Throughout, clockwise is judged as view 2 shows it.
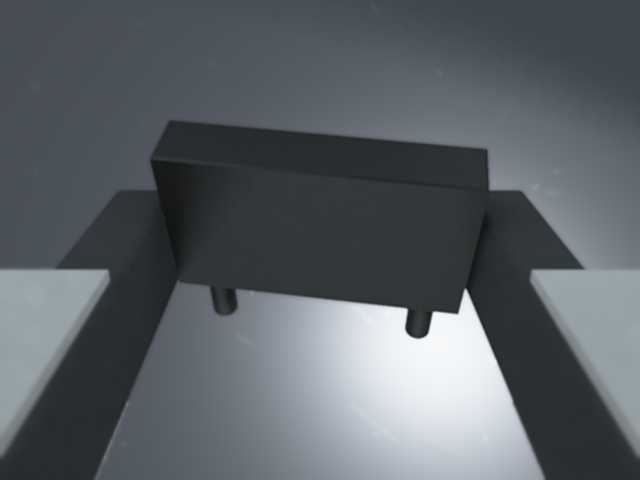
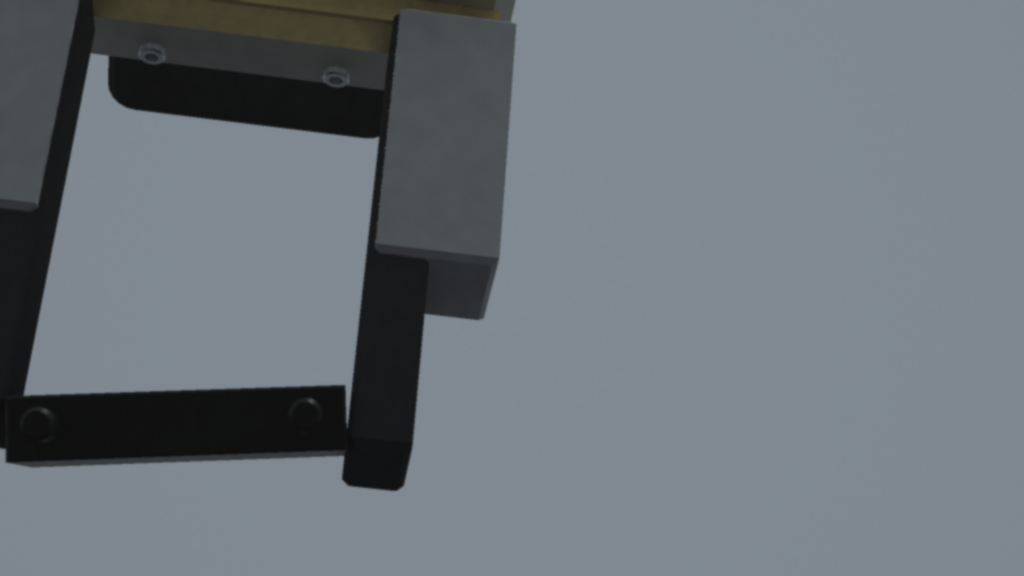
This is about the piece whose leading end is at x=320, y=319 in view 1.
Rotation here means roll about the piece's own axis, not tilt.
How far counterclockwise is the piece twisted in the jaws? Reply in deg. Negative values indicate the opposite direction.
+8
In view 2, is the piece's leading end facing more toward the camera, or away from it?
toward
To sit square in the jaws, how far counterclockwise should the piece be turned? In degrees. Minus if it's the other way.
-8
